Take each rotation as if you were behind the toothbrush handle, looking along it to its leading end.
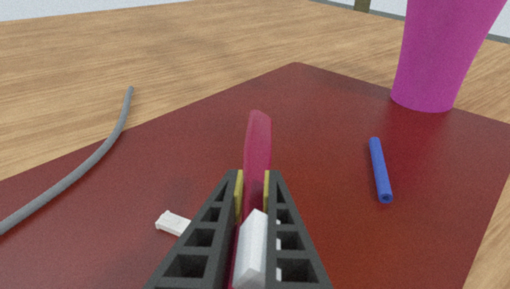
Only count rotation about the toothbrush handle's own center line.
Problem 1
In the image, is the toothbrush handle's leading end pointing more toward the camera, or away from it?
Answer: Away

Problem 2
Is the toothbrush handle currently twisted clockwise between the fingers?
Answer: Yes
